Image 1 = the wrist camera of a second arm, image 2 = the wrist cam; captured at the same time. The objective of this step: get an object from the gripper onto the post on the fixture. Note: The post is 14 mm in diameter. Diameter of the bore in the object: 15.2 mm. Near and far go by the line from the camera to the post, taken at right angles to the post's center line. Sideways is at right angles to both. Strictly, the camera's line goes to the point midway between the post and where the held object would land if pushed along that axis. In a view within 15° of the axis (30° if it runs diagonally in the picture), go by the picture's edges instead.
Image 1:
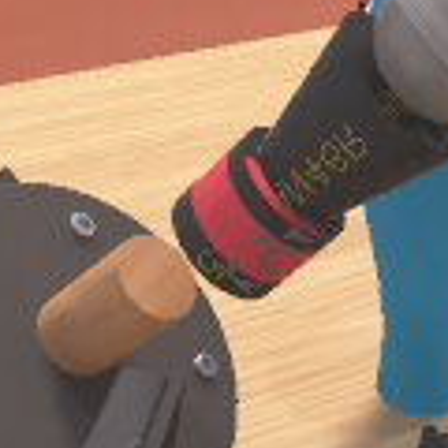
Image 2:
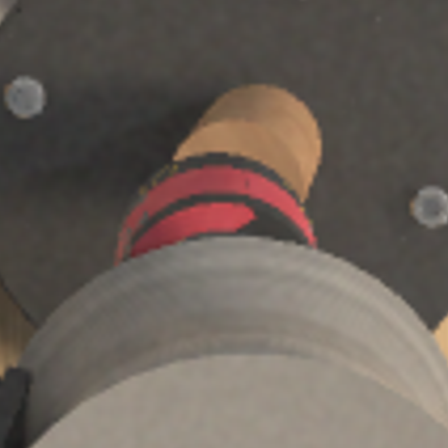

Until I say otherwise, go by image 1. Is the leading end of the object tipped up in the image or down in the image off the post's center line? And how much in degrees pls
Down, 5°

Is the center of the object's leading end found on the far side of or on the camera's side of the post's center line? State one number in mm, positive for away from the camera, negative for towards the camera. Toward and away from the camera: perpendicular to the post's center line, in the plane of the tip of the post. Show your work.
Image 1: leading end at (223, 246), post at (157, 276)
Image 2: leading end at (215, 244), post at (235, 187)
Let g be the gap along the axis, d the offset away from image 1's camera, and s the offset downward in image 1
s ≈ 2.0 mm
In image 1 it looks 10.1 mm out along the axis: 0.71 g + 0.71 d - 0.01 s = 10.1
In image 2 it looks 1.0 mm across the axis (right is positive): 0.82 d - 0.57 s = 1.0
Solving: g = 11.6 mm, d = 2.6 mm
Answer: +2.6

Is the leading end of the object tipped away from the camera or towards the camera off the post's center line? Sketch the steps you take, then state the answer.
If it were straight, the object would be seen about 48° from end-on
It's seen about 57° from end-on
Its rear end leans 57 - 48 = 9° away from the camera, so its leading end points towards the camera
Answer: Towards
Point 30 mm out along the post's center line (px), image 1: (287, 183)
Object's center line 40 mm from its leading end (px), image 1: (419, 72)
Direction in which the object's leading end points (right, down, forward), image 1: [-0.69, 0.54, 0.48]
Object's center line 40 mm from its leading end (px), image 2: (229, 411)
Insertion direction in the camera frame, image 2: [0.04, -0.23, 0.97]
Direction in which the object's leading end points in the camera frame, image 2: [-0.11, -0.32, 0.94]
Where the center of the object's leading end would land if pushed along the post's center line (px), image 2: (230, 217)
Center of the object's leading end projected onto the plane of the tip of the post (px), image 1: (175, 280)
